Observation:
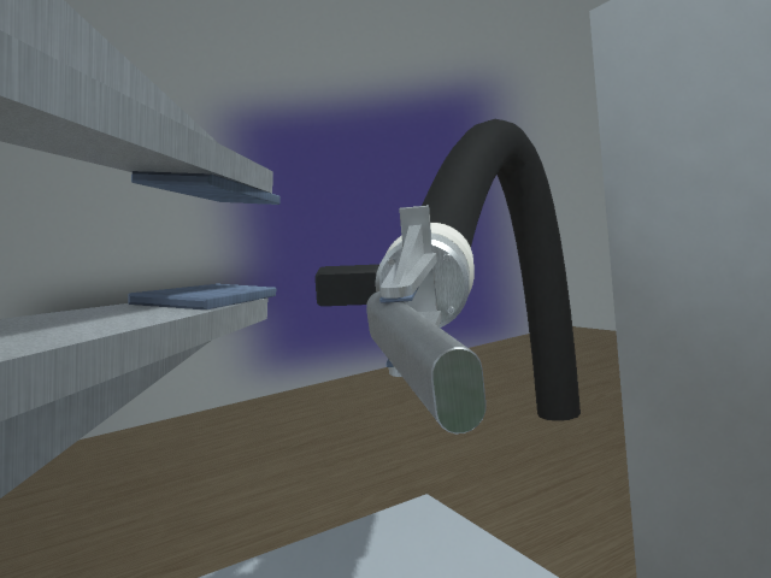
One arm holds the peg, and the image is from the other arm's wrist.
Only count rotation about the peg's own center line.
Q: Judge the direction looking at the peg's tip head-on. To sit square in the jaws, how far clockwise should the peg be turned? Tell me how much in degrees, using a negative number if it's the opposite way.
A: 2
